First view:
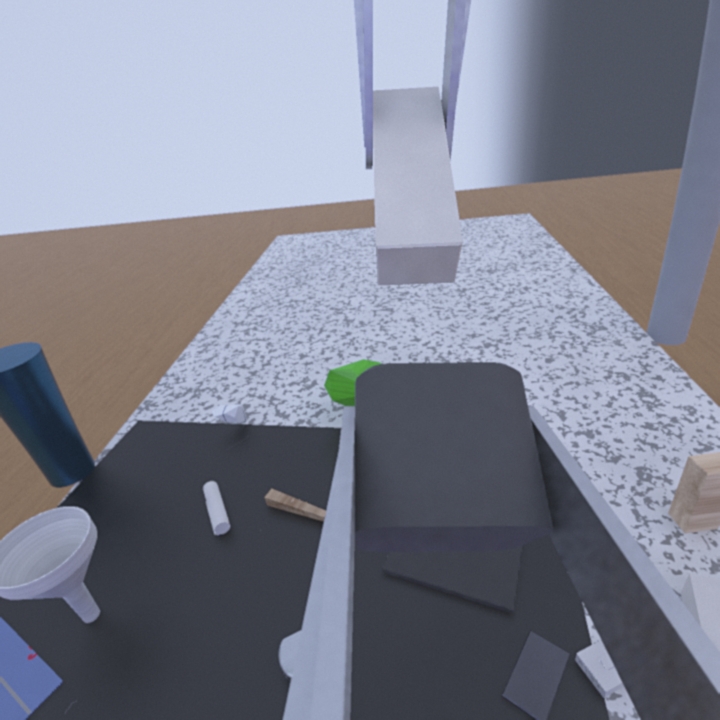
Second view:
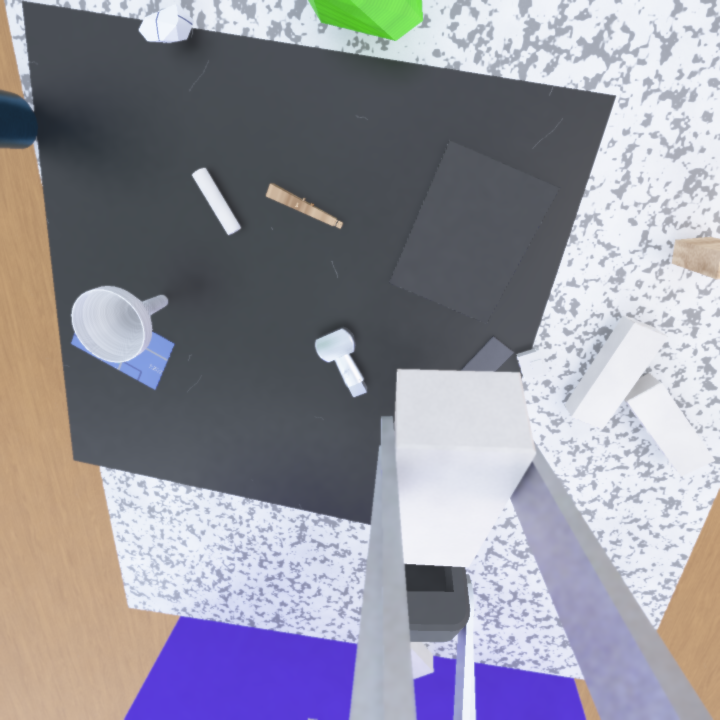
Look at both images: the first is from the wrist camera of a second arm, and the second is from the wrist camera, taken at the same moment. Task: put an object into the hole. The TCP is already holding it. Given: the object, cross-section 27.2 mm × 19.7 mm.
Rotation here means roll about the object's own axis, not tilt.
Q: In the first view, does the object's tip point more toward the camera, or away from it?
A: Toward
